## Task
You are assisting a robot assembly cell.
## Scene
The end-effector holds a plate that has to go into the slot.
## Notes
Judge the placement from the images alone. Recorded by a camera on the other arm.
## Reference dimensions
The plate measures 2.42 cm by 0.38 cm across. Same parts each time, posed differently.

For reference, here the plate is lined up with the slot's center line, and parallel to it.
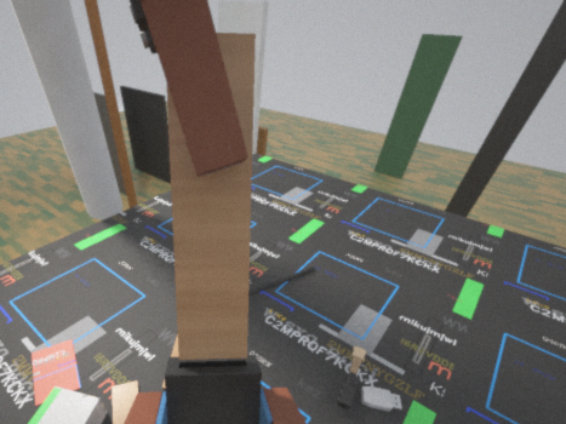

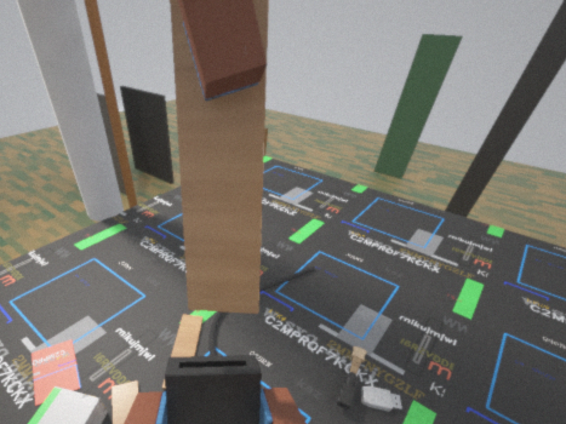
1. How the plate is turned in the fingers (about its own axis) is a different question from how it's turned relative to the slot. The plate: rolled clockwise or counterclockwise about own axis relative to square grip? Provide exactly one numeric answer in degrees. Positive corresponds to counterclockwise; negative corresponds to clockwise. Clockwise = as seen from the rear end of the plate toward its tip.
-13
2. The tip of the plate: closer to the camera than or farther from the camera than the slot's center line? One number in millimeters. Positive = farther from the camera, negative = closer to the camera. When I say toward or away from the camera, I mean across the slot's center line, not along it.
0.8

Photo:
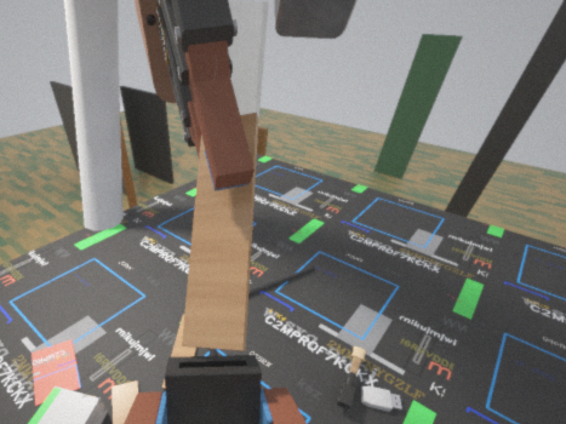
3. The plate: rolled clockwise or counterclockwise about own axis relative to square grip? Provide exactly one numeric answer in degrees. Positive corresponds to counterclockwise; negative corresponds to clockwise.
-23
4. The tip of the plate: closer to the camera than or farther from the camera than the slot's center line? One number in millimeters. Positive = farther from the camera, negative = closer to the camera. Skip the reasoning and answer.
4.7

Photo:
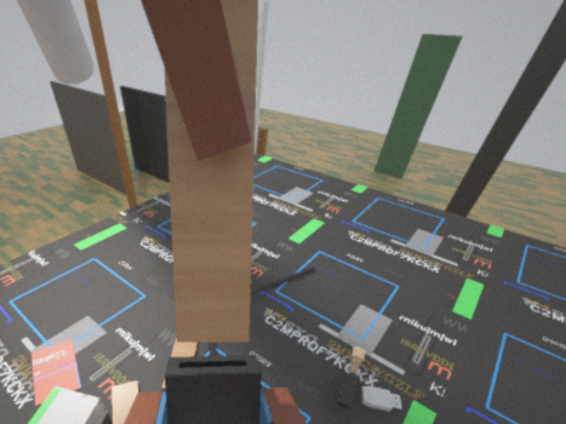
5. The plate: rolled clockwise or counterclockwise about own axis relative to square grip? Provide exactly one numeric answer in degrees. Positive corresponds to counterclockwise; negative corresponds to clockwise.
-5
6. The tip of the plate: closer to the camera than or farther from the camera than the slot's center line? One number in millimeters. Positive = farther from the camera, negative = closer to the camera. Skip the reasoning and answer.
-3.7

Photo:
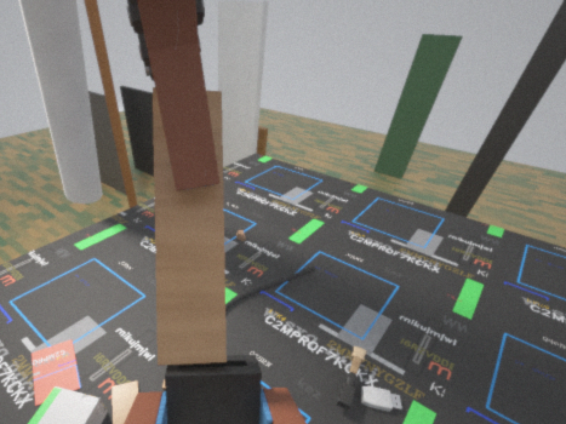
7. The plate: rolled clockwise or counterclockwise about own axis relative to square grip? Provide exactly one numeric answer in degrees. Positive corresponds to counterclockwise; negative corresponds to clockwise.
0
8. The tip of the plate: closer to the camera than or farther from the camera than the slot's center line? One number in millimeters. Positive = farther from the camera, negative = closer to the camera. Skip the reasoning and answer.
-0.6

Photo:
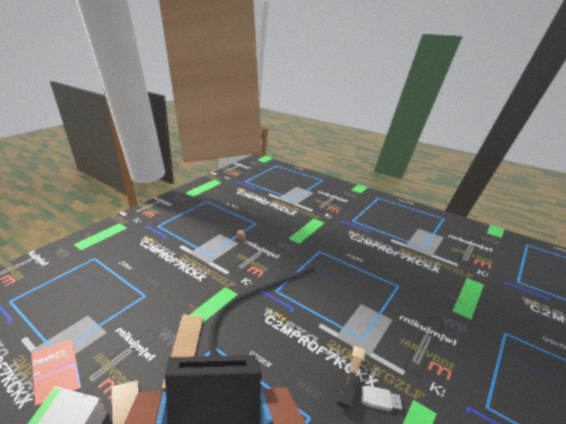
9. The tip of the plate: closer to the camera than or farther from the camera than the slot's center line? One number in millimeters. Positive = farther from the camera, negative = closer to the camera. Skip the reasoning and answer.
2.7

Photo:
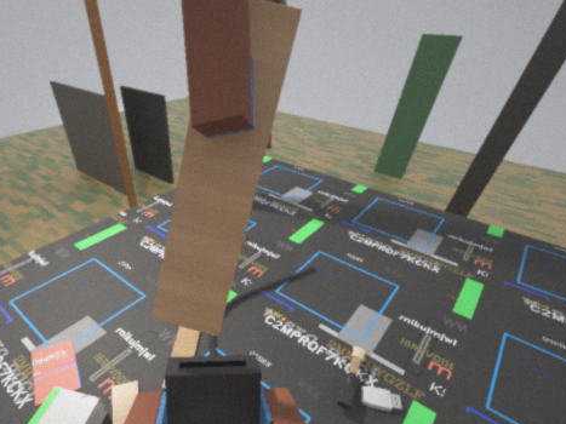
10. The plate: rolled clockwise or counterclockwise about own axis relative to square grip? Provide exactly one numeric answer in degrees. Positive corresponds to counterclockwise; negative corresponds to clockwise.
18
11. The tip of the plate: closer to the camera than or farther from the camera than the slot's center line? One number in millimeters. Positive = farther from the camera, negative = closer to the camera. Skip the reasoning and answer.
2.2

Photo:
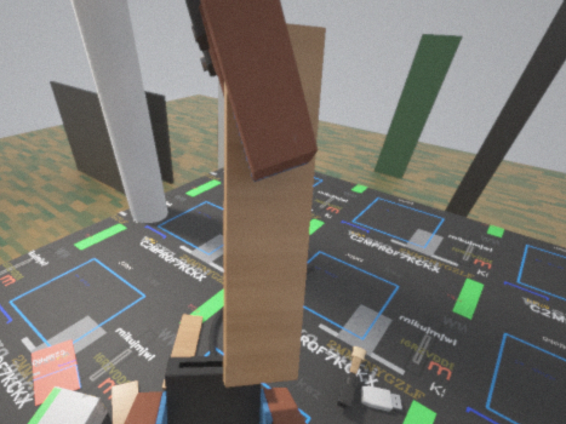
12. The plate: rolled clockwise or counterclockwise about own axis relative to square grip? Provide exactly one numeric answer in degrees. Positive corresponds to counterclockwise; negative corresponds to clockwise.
15
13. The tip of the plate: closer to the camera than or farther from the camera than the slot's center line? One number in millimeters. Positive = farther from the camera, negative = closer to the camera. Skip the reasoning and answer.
-10.0
